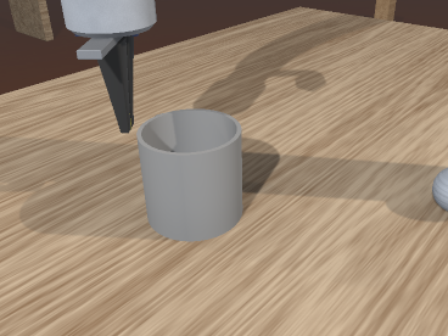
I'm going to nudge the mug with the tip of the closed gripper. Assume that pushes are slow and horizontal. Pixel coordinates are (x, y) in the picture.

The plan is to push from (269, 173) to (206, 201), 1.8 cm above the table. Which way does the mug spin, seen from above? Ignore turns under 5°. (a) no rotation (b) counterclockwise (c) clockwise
c
